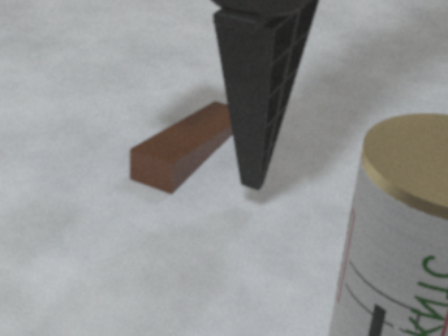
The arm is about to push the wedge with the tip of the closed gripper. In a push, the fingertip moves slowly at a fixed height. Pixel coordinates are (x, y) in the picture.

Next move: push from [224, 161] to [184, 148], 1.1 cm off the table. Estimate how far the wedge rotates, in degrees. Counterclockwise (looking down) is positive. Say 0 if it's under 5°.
-12
